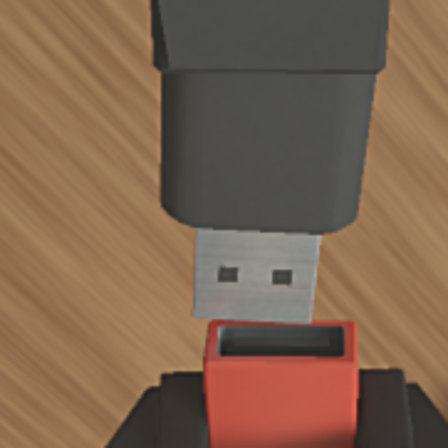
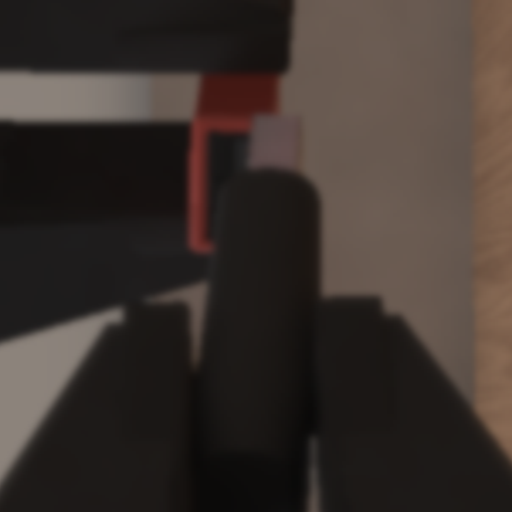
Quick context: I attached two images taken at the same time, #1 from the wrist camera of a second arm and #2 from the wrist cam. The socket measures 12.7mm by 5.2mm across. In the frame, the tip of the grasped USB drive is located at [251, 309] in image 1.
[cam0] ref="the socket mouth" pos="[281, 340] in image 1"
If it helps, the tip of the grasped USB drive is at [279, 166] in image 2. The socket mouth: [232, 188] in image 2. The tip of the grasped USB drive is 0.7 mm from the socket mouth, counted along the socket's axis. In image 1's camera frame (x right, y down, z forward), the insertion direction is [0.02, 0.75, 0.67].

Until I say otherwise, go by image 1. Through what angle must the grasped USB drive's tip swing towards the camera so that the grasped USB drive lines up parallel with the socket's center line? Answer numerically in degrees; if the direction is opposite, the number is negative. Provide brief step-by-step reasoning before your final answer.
Tip at [251, 309]
20 mm back along its center line: [264, 132]
If it were straight, that would be at [245, 130]
The difference has a component of 1.6 px towards the camera
At about 5.25 px/mm, that's 1.6 / 5.25 = 0.3 mm
Its back end leans asin(0.3 / 20) = 1° that way, so its tip points away from the camera
=> 1
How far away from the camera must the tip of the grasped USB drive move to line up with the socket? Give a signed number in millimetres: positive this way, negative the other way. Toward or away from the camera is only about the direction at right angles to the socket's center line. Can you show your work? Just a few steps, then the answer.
Image 1: tip at [251, 309], socket at [281, 340]
Image 2: tip at [279, 166], socket at [232, 188]
Let g be the gap along the axis, d the offset away from image 1's camera, and s the offset to the right in image 1
s ≈ -2.9 mm
In image 1 it looks 3.2 mm out along the axis: 0.8 g + 0.6 d + 0.01 s = 3.2
In image 2 it looks 4.1 mm across the axis (right is positive): 0.99 d + 0.13 s = 4.1
Solving: g = 0.6 mm, d = 4.5 mm
=> -4.5
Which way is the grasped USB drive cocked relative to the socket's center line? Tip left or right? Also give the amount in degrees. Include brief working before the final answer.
Tip at [251, 309]
20 mm back along its center line: [264, 132]
If it were straight, that would be at [245, 130]
The difference has a component of 19.4 px right
At about 10.94 px/mm, that's 19.4 / 10.94 = 1.8 mm
Its back end leans asin(1.8 / 20) = 5° that way, so its tip points left
=> 5° left
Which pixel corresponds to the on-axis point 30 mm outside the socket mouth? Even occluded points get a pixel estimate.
[276, 54]
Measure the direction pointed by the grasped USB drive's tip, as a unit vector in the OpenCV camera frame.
[-0.07, 0.74, 0.67]
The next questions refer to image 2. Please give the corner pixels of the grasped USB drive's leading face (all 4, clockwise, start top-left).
[253, 112], [302, 113], [303, 216], [256, 216]
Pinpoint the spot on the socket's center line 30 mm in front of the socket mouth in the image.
[209, 387]
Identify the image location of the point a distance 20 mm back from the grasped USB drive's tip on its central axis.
[266, 308]
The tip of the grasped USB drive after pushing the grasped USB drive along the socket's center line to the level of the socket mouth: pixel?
[279, 162]
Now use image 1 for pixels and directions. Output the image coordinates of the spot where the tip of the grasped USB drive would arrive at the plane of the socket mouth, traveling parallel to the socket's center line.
[251, 314]
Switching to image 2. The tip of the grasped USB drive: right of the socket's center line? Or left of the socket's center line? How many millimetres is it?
4.2 mm right
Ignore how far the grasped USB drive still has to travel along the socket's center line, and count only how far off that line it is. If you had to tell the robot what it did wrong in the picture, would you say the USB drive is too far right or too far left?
I'd say it's too far right.
